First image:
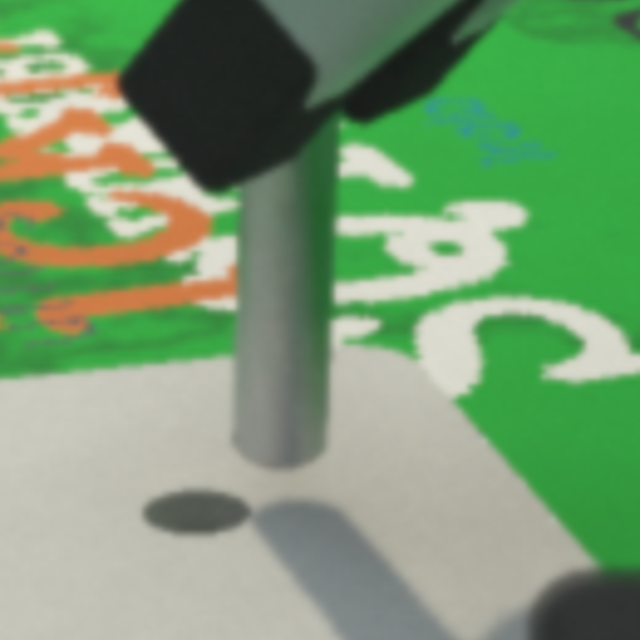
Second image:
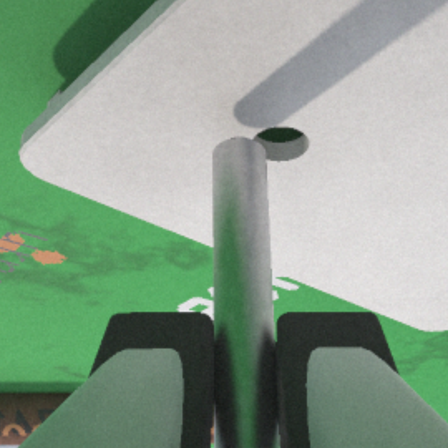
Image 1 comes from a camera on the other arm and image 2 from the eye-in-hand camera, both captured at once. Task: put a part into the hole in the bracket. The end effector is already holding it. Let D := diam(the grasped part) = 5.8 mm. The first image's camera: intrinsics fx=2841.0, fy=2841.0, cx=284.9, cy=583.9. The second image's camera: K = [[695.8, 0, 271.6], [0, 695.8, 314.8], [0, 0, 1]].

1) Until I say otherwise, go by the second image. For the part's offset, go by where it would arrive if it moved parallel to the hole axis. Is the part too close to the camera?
Yes.

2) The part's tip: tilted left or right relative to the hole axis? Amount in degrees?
Left, 1 degree

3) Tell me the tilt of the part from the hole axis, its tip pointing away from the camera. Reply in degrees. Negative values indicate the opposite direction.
3

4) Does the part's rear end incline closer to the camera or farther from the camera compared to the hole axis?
Closer
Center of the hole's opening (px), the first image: (196, 512)
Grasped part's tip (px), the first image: (279, 455)
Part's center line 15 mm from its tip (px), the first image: (287, 223)
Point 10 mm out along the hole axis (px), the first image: (193, 357)
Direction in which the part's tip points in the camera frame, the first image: [-0.03, 0.88, 0.47]
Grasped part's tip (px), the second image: (239, 149)
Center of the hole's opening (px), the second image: (280, 144)
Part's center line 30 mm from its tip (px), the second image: (246, 420)
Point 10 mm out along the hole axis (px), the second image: (282, 222)
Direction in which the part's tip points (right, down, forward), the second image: [-0.04, -0.91, 0.41]
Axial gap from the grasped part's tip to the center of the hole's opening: 0.0028 m
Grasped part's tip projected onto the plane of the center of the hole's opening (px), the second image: (239, 128)
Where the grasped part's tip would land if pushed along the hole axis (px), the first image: (279, 496)

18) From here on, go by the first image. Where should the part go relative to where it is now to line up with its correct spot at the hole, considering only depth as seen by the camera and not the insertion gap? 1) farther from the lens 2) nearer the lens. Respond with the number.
2

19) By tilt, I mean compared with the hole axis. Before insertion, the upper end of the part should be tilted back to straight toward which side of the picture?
Left
